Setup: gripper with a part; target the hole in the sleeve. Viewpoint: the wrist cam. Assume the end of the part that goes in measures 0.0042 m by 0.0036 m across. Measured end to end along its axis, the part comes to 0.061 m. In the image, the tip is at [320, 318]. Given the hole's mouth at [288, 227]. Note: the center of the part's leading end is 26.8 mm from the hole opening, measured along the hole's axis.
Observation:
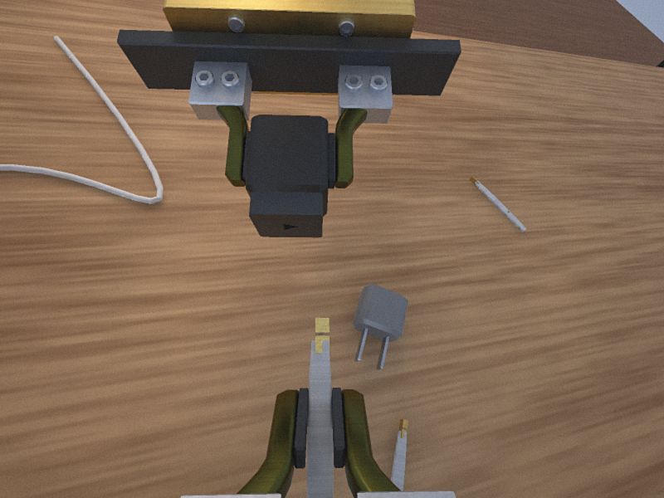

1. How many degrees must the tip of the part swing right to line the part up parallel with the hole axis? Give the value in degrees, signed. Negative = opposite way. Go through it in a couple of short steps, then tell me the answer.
Tip at [320, 318]
30 mm back along its center line: [319, 446]
If it were straight, that would be at [319, 446]
The difference has a component of 1.0 px right
At about 4.2 px/mm, that's 1.0 / 4.2 = 0.2 mm
Its tail end leans asin(0.2 / 30) = 0° that way
Answer: 0

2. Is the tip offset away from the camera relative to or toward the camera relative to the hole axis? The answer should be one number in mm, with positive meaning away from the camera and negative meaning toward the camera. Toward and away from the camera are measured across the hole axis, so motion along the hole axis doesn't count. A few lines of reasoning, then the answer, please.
Tip at [320, 318], hole at [288, 227]
Gap along the axis ≈ 26.8 mm
Pushed straight in, it lands at [321, 223]
Its miss has a component of 5.1 px toward the camera
Scale that way ≈ 1.21 px/mm
Offset = 5.1 / 1.21 = 4.2 mm
Answer: -4.2

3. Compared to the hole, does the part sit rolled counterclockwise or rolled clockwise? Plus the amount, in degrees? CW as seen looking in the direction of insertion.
Hard to tell from this view: somewhere between 19° clockwise and 11° counterclockwise. A closer look or another angle would help.

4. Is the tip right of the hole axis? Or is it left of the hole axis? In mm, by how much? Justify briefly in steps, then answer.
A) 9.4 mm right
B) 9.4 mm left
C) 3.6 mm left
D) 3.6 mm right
Tip at [320, 318], hole at [288, 227]
Gap along the axis ≈ 26.8 mm
Pushed straight in, it lands at [321, 223]
Its miss has a component of 32.0 px right
Scale that way ≈ 3.42 px/mm
Offset = 32.0 / 3.42 = 9.4 mm
Answer: A
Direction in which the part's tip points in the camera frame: [-0.01, -0.96, 0.28]
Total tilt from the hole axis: 1°
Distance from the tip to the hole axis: 10.2 mm
